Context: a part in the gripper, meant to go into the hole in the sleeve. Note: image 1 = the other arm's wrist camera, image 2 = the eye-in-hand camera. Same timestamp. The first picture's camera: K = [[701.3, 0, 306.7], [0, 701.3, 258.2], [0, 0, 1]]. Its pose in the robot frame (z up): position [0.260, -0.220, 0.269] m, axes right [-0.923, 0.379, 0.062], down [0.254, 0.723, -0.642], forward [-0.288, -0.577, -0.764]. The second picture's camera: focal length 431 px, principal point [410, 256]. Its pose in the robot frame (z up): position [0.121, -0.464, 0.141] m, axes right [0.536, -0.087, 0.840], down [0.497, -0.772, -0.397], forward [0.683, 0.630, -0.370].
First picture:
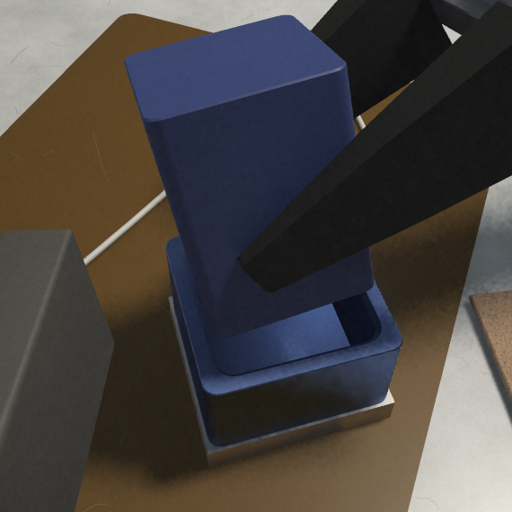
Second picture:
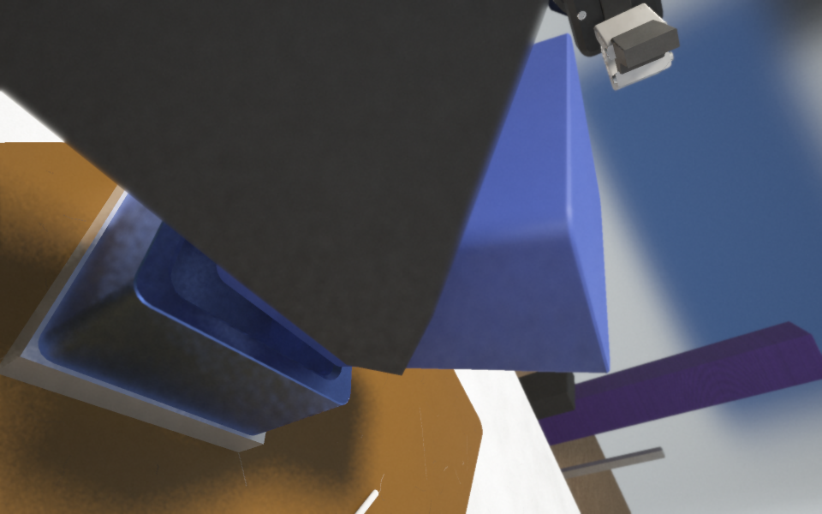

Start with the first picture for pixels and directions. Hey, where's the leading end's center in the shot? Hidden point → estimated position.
[274, 268]
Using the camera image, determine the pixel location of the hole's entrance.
[279, 290]
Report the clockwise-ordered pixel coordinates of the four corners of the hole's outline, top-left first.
[185, 248], [327, 219], [381, 335], [221, 375]
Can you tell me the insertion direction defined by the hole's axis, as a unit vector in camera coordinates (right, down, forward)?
[-0.06, 0.64, 0.76]
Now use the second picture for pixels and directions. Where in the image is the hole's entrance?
[283, 259]
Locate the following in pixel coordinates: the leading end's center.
[319, 246]
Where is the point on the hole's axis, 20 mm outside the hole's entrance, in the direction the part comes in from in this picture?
[330, 234]
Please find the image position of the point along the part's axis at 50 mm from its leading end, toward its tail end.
[468, 225]
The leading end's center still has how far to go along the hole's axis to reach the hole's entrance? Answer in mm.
13.9 mm
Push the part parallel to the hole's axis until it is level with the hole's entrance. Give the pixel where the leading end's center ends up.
[287, 263]
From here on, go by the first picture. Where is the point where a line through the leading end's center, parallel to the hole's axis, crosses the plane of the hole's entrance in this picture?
[274, 291]
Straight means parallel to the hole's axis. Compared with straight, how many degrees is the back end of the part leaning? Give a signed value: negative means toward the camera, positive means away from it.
+13.4°
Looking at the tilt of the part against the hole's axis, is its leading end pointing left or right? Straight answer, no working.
right
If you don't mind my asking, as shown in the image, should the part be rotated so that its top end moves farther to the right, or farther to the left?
Its top end should move 12.5° farther to the right.
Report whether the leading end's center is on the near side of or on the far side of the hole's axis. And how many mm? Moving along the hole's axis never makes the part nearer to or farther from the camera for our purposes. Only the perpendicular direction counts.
near side, 0.6 mm
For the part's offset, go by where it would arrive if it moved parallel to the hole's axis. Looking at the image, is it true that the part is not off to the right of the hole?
Yes
